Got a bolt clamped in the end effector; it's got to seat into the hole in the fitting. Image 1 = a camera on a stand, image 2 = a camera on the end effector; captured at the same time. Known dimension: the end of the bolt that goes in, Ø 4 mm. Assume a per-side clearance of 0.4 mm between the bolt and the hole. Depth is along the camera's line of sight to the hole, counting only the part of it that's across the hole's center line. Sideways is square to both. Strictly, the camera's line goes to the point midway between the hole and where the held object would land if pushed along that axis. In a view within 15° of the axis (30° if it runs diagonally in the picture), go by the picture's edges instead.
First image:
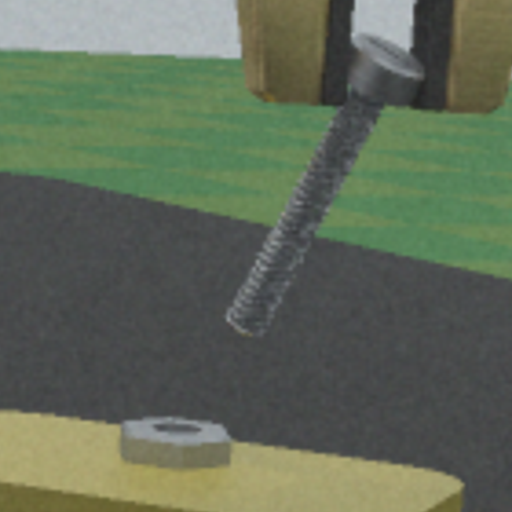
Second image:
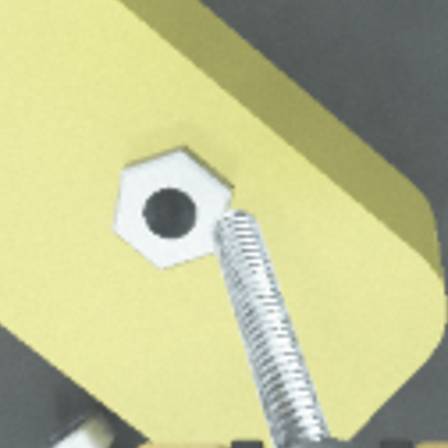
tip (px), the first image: [243, 326]
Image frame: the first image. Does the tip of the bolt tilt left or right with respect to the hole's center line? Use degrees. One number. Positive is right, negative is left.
-22
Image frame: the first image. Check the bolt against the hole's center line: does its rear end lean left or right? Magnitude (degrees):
right, 22°
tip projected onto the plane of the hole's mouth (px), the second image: [243, 193]
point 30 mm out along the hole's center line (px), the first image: [204, 105]
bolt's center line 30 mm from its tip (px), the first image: [389, 55]
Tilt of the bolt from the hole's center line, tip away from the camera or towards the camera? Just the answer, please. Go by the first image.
away
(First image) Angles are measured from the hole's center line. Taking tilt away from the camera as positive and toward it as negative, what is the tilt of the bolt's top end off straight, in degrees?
-15°
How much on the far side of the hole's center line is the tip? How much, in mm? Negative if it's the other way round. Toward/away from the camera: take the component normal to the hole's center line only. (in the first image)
3.9
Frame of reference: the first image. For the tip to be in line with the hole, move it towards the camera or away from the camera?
towards
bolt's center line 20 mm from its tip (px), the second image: [291, 406]
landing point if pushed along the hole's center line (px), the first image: [234, 424]
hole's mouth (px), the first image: [176, 428]
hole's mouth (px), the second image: [170, 213]
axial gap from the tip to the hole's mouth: 9.2 mm
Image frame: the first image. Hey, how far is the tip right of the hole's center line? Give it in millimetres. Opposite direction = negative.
5.3
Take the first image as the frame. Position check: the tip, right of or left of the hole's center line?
right
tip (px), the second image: [234, 227]
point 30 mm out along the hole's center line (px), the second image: [111, 353]
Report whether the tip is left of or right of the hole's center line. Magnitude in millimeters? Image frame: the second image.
right, 5.3 mm
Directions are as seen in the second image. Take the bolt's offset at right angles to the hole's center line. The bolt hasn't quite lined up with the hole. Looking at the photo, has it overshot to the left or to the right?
It has overshot to the right.
